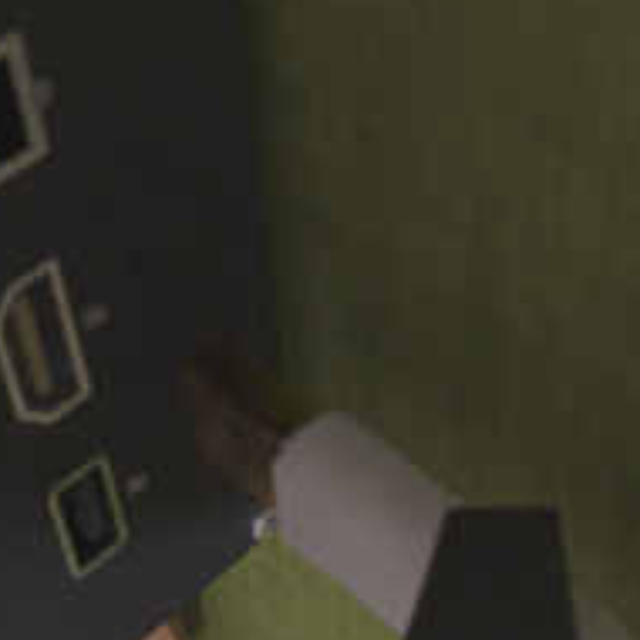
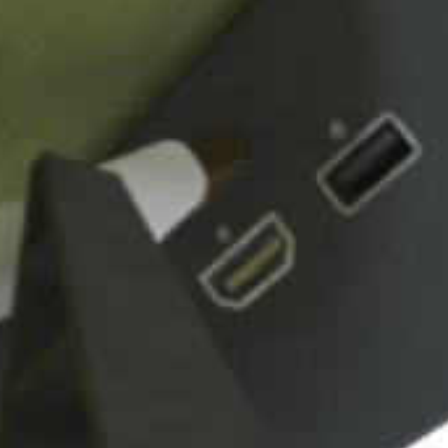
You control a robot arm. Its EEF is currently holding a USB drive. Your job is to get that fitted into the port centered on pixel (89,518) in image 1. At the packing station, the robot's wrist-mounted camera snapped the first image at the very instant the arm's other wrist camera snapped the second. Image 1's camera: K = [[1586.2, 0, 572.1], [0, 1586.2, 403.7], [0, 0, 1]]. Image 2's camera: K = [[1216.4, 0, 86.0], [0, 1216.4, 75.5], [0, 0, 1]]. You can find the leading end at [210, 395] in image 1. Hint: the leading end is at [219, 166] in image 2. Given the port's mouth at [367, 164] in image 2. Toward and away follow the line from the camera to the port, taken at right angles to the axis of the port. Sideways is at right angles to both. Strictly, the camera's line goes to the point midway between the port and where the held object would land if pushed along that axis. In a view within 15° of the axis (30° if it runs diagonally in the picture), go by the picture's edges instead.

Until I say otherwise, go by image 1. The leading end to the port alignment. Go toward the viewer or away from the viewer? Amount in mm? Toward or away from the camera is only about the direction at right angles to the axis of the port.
Away, 7.9 mm

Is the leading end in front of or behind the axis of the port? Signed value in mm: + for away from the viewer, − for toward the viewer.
-7.9
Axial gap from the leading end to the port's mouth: 6.1 mm
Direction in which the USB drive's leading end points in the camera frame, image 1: [-0.77, -0.54, 0.35]
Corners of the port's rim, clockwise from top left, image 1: [53, 494], [99, 459], [121, 539], [79, 573]
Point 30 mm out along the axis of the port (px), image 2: [221, 236]
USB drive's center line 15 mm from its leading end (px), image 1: [335, 494]
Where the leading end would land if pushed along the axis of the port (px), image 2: [247, 155]
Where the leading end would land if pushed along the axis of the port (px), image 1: [160, 358]

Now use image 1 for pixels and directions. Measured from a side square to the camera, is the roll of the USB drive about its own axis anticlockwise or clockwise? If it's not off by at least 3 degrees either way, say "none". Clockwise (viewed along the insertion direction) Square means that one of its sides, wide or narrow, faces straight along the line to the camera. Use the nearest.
Clockwise

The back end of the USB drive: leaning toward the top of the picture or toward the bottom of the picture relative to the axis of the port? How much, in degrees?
Down, 1 degree
